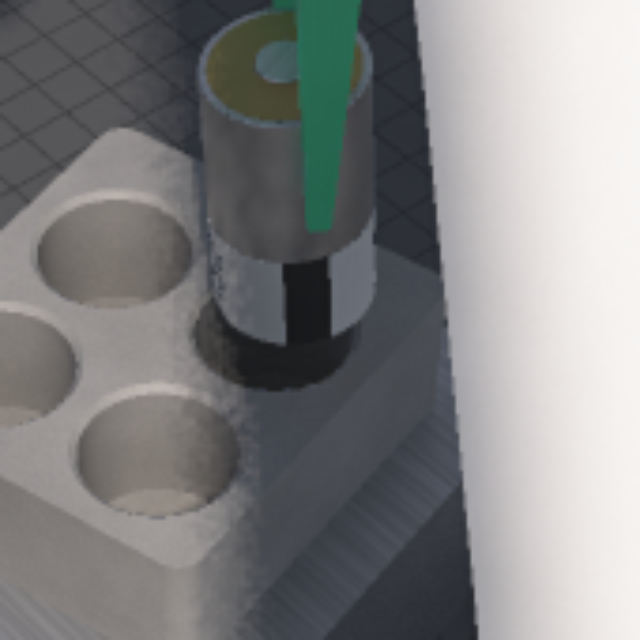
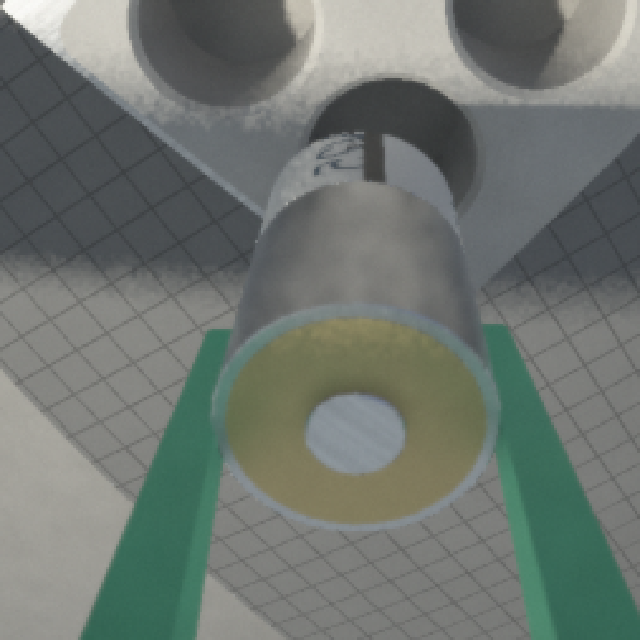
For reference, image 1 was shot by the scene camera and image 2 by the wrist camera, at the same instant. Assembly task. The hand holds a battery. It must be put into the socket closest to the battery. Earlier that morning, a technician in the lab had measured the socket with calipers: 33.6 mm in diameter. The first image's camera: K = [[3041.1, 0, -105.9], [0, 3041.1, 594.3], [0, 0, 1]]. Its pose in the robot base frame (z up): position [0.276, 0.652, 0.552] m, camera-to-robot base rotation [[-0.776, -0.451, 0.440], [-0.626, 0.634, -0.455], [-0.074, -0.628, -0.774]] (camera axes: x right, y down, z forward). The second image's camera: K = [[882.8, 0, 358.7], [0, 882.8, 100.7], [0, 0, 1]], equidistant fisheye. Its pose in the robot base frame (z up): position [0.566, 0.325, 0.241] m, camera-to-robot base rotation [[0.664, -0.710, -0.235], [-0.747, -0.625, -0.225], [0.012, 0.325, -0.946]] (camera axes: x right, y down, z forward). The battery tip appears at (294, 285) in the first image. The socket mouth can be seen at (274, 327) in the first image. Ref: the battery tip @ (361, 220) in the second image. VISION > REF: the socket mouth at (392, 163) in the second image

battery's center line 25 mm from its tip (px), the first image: (290, 199)
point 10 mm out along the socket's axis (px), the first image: (275, 294)
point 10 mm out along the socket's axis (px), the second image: (394, 185)
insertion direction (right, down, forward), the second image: [-0.01, -0.33, 0.95]
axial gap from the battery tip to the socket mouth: 18.4 mm
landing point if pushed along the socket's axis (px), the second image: (359, 177)
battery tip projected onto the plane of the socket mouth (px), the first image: (291, 347)
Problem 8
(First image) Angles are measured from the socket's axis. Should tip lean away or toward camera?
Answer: toward
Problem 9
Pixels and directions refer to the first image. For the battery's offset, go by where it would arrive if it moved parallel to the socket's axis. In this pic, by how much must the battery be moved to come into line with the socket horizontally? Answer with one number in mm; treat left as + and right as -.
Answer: +3.9 mm
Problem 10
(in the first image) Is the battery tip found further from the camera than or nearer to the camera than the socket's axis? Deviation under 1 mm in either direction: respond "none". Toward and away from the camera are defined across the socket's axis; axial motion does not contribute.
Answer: nearer
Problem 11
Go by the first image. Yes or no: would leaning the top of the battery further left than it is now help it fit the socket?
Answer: no
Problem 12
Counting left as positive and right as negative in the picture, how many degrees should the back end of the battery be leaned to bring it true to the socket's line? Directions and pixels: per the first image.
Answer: -3°
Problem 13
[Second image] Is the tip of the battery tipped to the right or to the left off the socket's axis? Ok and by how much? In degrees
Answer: 1° right
